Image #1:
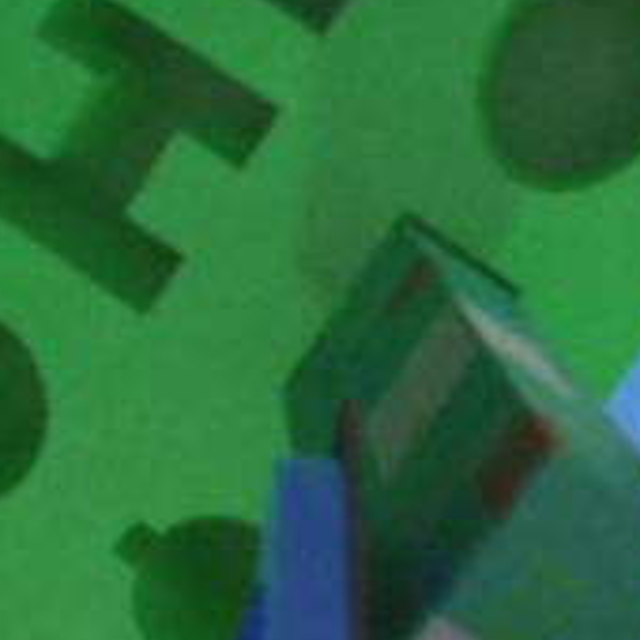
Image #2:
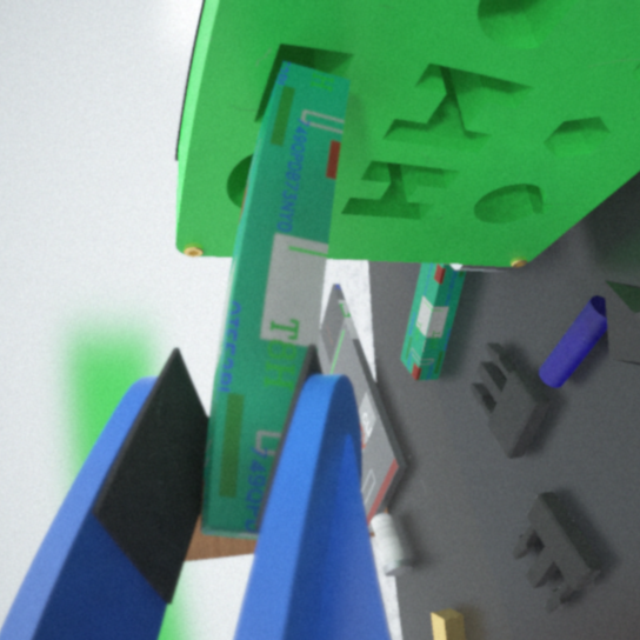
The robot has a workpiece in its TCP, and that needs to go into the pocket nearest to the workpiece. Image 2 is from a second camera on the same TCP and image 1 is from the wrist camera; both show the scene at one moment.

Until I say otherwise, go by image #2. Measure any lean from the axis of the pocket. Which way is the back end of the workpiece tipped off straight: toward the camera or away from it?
The back end is tipped toward the camera.
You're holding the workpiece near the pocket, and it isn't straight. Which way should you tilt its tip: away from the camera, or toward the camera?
toward
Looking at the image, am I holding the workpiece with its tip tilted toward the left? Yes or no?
No
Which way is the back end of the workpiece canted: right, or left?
It's canted left.
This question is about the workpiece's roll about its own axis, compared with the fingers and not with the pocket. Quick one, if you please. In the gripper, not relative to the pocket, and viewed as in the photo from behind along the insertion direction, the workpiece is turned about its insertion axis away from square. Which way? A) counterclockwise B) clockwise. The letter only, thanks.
B
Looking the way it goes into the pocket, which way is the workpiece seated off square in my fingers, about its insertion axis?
Clockwise
